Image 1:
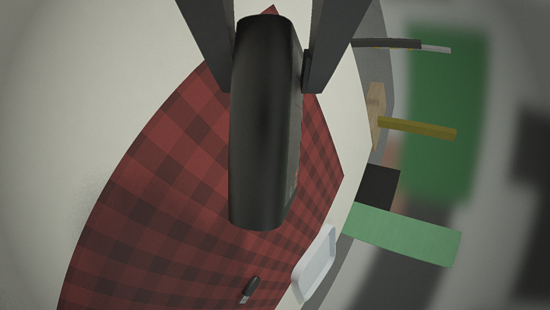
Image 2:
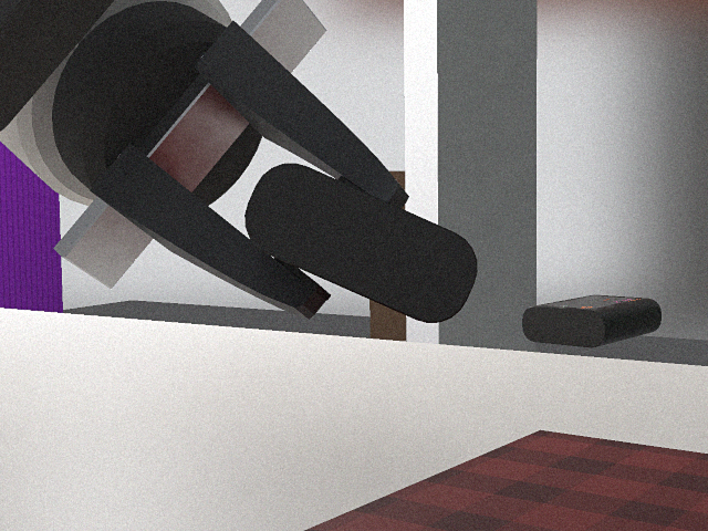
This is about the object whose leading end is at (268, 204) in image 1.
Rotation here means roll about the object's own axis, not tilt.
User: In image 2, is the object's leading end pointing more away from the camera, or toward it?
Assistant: toward
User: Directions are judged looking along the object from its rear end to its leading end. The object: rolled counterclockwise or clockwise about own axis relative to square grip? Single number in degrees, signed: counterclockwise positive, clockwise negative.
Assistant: -16
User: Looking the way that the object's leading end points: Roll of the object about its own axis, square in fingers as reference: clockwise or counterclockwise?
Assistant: clockwise
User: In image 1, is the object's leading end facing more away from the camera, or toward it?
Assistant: away
